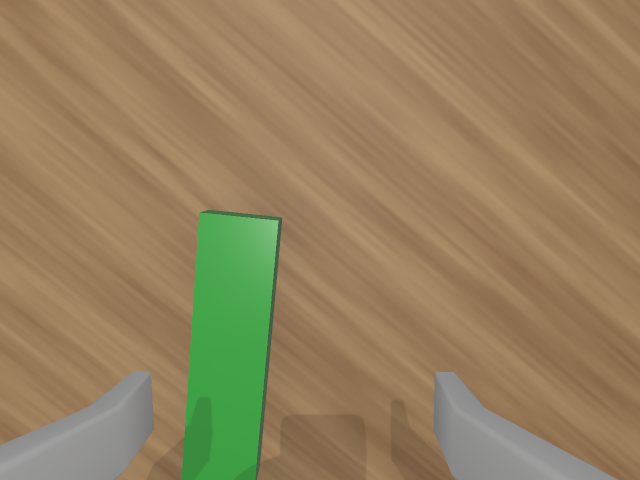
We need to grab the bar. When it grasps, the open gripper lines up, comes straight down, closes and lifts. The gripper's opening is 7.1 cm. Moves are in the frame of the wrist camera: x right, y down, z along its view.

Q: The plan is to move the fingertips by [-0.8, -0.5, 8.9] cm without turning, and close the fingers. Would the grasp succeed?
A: No
